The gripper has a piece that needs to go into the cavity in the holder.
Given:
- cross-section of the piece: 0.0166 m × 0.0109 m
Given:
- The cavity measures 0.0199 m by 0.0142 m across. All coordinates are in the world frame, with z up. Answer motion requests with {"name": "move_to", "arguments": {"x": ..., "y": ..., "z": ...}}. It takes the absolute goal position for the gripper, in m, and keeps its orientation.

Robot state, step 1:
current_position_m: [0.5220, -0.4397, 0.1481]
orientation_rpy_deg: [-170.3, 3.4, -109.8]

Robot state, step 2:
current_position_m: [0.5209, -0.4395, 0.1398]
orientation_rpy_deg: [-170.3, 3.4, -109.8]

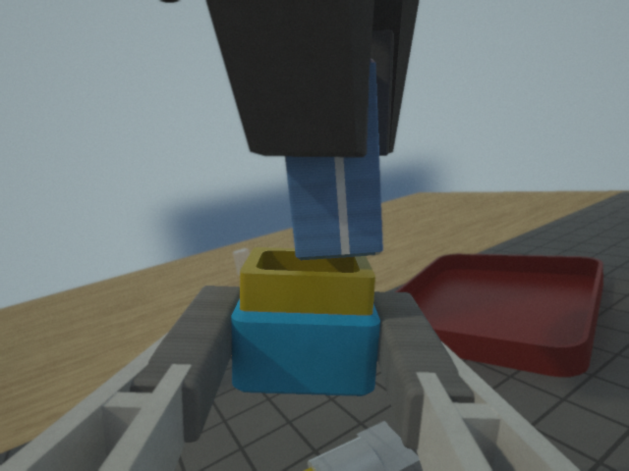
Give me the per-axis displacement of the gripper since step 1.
[-0.0011, 0.0002, -0.0083]
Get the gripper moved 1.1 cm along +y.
{"name": "move_to", "arguments": {"x": 0.5209, "y": -0.4285, "z": 0.1398}}
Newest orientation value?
[-170.3, 3.4, -109.8]
